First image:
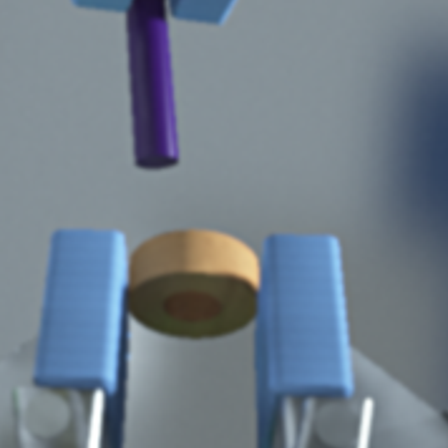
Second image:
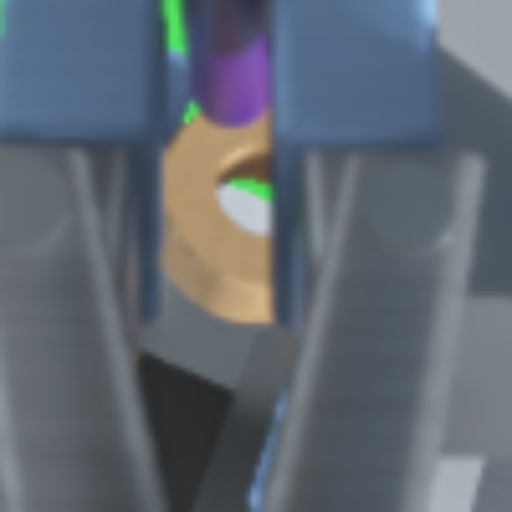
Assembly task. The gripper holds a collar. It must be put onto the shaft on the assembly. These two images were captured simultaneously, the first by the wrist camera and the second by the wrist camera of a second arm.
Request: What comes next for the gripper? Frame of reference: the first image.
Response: Tilt the collar's tail end 5.1 degrees right and 19.4 degrees to the far side, pivoting on its leading end. Move the collar 4 mm left and 3 mm to the far side. Then guide it straight on.

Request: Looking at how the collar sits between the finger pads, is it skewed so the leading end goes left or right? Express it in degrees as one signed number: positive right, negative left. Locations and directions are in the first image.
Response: 0.0
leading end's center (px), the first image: (192, 264)
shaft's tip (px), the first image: (156, 162)
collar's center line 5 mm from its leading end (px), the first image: (192, 299)
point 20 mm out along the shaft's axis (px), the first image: (167, 312)
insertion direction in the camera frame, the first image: [-0.06, -0.90, 0.43]
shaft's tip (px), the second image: (230, 86)
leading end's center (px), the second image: (262, 189)
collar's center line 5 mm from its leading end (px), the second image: (250, 218)
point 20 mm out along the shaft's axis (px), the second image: (235, 146)
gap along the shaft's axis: 15 mm
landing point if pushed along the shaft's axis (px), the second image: (261, 148)
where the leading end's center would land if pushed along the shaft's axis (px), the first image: (183, 152)
